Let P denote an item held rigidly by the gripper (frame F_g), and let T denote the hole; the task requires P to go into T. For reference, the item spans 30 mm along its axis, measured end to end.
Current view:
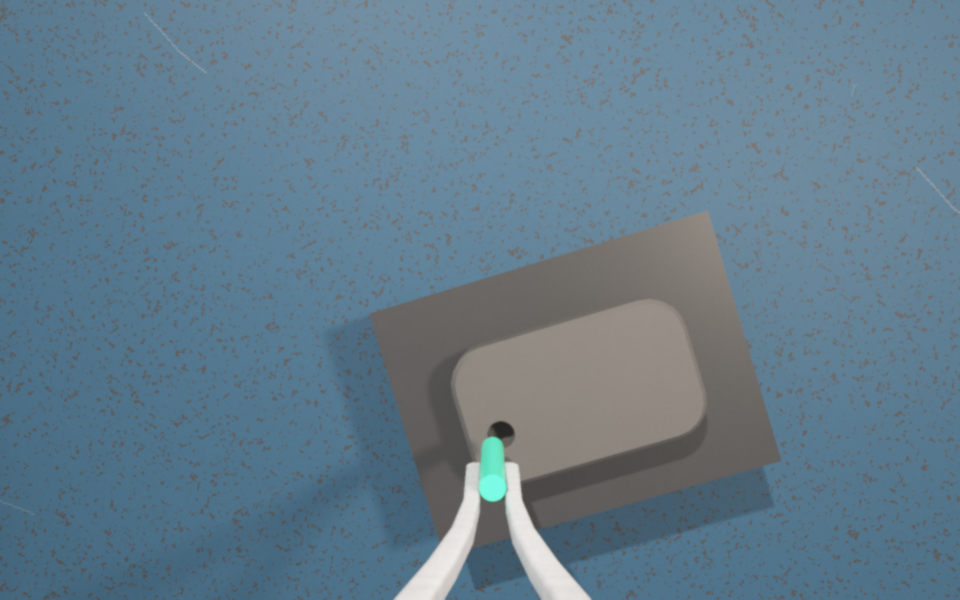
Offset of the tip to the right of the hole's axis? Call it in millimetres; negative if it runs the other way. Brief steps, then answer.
Tip at [492, 447], hole at [501, 434]
Gap along the axis ≈ 9.3 mm
Pushed straight in, it lands at [493, 438]
Its miss has a component of 8.0 px to the left
Scale that way ≈ 3.54 px/mm
Offset = 8.0 / 3.54 = 2.3 mm
So: -2.3
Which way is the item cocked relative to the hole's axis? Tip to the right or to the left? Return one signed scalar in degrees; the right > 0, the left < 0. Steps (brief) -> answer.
Tip at [492, 447]
30 mm back along its center line: [492, 487]
If it were straight, that would be at [490, 487]
The difference has a component of 2.1 px to the right
At about 4.62 px/mm, that's 2.1 / 4.62 = 0.5 mm
Its back end leans asin(0.5 / 30) = 1° that way, so its tip points to the left
So: -1
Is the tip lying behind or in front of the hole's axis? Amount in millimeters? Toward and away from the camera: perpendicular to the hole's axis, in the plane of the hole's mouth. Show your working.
Tip at [492, 447], hole at [501, 434]
Gap along the axis ≈ 9.3 mm
Pushed straight in, it lands at [493, 438]
Its miss has a component of 3.8 px away from the viewer
Scale that way ≈ 3.51 px/mm
Offset = 3.8 / 3.51 = 1.1 mm
So: 1.1 mm behind
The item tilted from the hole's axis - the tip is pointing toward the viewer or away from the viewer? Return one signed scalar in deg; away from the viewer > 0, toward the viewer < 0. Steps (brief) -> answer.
If it were straight, the item would be seen about 16° from end-on
It's seen about 16° from end-on
Its back end leans 16 - 16 = 0°
So: 0
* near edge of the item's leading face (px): [492, 437]
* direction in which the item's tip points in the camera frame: [0.02, -0.03, 1.00]
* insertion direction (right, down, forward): [0.04, -0.03, 1.00]
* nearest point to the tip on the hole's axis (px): [501, 444]
